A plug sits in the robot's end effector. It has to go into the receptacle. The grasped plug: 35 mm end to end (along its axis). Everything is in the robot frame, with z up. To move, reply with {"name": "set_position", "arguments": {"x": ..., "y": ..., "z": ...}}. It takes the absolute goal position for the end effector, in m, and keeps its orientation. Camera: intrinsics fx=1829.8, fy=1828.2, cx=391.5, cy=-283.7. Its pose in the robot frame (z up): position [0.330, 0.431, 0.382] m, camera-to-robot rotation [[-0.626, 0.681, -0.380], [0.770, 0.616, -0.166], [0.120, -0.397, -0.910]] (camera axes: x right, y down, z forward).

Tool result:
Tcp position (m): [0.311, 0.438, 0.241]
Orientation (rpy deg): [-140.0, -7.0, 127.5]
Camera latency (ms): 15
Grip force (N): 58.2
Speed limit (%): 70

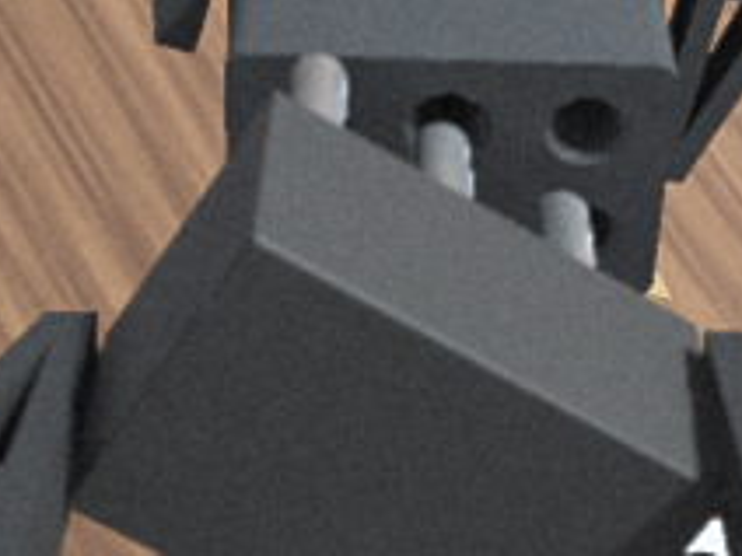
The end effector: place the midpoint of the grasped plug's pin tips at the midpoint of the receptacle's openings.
{"name": "set_position", "arguments": {"x": 0.306, "y": 0.440, "z": 0.237}}
